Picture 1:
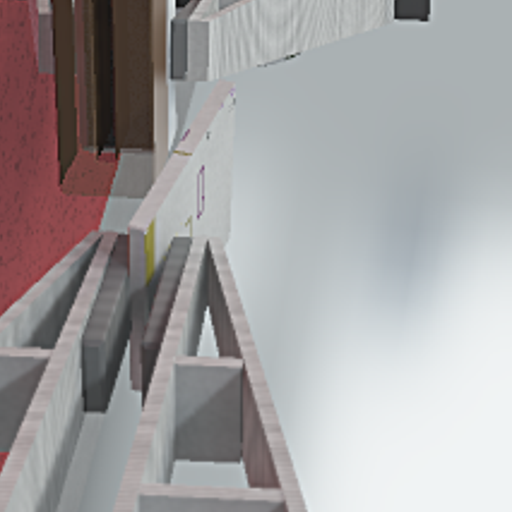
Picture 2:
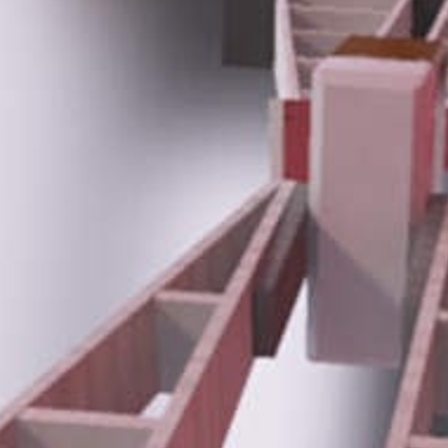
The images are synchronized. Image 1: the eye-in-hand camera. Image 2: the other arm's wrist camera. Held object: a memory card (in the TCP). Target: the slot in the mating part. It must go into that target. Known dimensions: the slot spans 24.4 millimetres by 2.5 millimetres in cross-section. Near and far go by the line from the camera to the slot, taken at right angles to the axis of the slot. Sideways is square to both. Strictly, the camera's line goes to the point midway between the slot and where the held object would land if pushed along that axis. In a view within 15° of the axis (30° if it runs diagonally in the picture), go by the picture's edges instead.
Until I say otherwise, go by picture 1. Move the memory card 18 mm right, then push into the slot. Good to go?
Not yet. That move goes the wrong way. Swing the memory card's rear end 8° right and 13° closer to the camera, pivoting on its leading end. Twist it 3° counterclockwise, as seen from its rear end. Shift the memory card 18 mm left. Then guide it straight in.
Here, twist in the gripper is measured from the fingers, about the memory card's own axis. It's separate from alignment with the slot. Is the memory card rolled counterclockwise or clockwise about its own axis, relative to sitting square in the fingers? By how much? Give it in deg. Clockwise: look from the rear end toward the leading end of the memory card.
clockwise, 2°
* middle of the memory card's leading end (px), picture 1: (225, 160)
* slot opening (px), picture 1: (103, 79)
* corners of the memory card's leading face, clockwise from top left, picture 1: (219, 78), (236, 81), (230, 236), (215, 232)
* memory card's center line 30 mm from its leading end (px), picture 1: (144, 302)
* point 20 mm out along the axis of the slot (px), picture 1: (74, 138)
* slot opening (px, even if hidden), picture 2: (392, 171)
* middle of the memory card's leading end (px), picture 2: (275, 187)
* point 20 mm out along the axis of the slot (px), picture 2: (411, 134)
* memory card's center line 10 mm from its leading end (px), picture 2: (303, 181)
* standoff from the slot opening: 10 mm
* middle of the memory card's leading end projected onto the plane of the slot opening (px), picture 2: (258, 208)
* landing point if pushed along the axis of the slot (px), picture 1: (233, 129)
